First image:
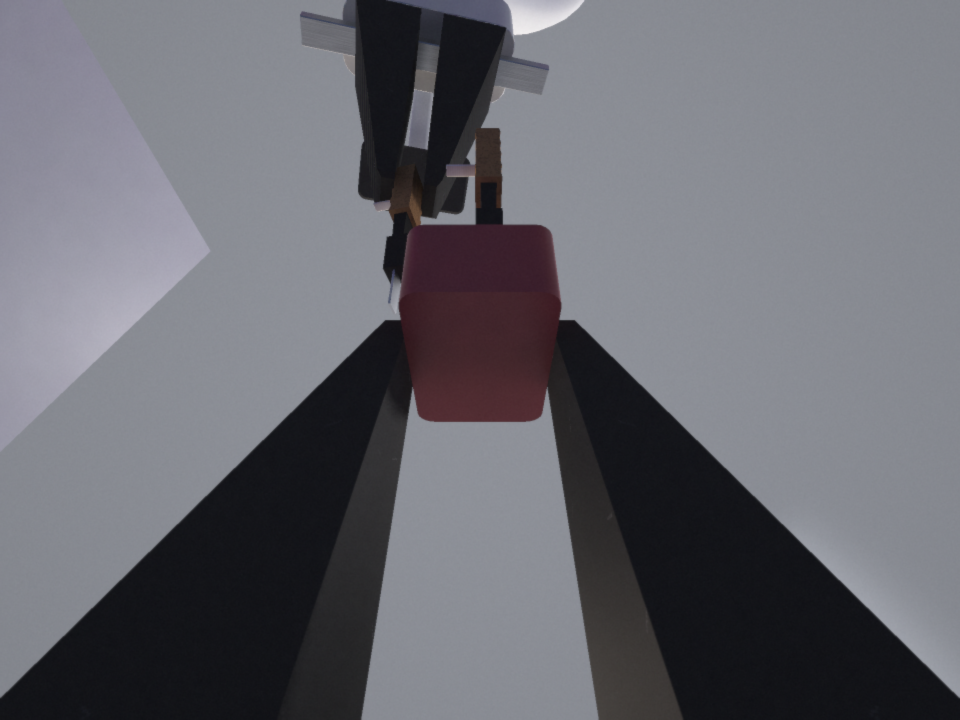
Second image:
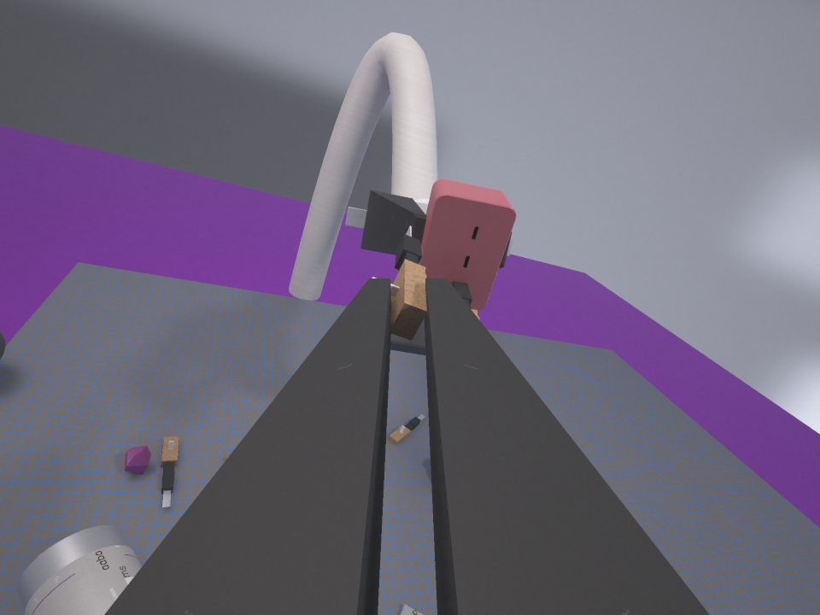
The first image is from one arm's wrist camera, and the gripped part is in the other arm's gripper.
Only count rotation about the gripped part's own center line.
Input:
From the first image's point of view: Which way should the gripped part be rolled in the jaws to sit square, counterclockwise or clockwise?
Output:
clockwise
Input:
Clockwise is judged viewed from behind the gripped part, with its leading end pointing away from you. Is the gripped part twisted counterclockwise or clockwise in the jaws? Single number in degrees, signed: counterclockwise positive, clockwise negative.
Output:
-24
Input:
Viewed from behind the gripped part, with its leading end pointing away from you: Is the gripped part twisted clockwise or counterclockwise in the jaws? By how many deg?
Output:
clockwise, 24 deg
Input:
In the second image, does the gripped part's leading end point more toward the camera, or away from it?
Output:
away
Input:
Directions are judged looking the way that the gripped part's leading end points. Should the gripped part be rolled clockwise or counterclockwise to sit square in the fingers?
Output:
counterclockwise
